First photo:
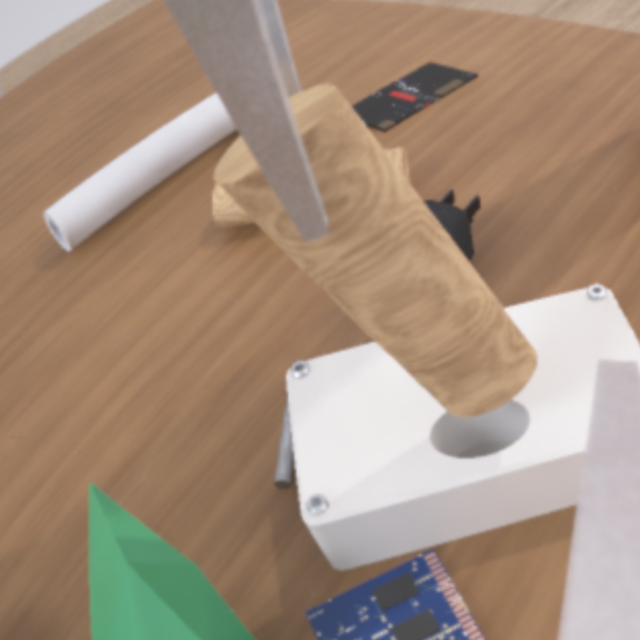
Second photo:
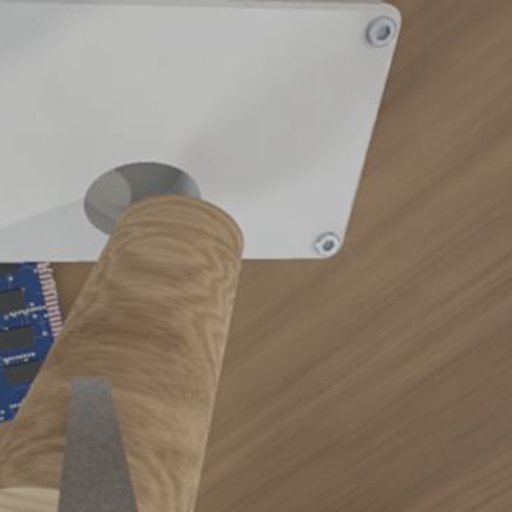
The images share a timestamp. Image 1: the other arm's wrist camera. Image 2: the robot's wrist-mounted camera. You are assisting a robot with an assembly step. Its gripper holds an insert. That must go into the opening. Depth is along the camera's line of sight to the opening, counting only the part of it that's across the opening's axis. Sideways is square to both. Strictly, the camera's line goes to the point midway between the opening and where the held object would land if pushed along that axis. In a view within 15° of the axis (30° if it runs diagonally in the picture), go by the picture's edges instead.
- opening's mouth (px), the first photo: x=479, y=427
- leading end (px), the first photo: x=489, y=378
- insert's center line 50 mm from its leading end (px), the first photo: x=391, y=268
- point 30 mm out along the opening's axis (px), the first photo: x=466, y=357
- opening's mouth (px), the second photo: x=142, y=202
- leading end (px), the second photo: x=179, y=237
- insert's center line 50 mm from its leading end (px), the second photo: x=136, y=359
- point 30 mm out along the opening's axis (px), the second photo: x=167, y=257
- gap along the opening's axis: 20 mm
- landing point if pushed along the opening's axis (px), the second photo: x=162, y=202
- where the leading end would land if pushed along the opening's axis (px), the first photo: x=496, y=422
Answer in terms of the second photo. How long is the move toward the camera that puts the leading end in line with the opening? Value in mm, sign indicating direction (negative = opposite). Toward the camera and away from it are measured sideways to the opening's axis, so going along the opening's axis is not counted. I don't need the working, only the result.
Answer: 3
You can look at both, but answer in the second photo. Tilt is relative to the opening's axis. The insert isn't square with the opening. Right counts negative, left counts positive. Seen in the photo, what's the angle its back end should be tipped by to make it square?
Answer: -20°
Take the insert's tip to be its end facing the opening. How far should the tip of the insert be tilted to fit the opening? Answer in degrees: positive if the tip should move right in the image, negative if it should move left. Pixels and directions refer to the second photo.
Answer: -20°
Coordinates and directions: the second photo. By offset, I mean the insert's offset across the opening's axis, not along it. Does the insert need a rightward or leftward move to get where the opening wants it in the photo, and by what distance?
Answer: Leftward, 4 mm
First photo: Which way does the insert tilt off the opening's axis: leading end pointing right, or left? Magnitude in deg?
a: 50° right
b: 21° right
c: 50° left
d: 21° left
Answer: b
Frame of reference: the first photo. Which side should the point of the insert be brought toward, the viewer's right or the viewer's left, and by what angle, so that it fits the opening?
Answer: The viewer's left, 21°
